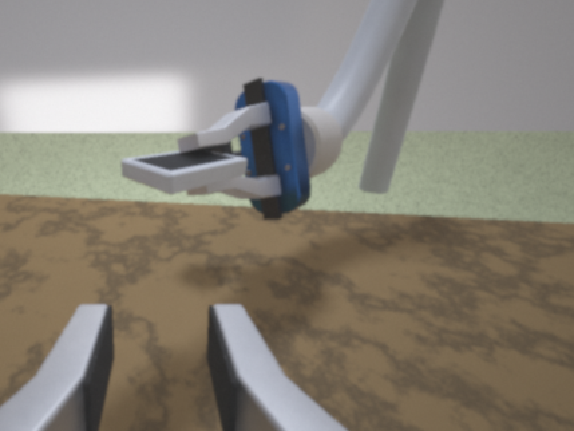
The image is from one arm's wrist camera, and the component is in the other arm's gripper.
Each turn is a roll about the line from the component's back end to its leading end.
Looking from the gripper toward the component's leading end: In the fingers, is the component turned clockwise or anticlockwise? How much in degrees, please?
Anticlockwise, 19°
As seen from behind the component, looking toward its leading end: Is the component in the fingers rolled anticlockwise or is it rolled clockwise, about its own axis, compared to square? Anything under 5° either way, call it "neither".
Anticlockwise
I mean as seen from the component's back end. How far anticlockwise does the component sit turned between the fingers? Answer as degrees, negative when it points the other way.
19
